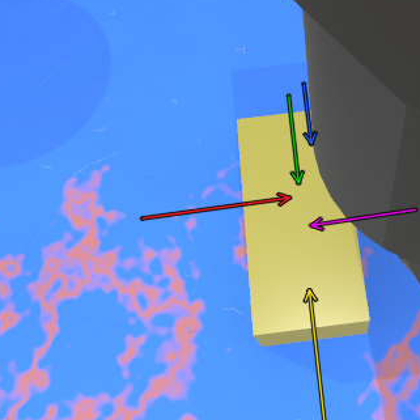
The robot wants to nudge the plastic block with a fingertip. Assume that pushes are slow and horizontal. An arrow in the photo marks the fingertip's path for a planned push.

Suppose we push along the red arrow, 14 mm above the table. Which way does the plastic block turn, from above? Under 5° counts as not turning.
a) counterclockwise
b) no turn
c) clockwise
c

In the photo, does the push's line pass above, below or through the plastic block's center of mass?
Above it

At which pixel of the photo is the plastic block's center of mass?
[300, 224]

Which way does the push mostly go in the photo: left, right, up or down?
right

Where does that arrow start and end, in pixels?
From [142, 218] to [289, 197]
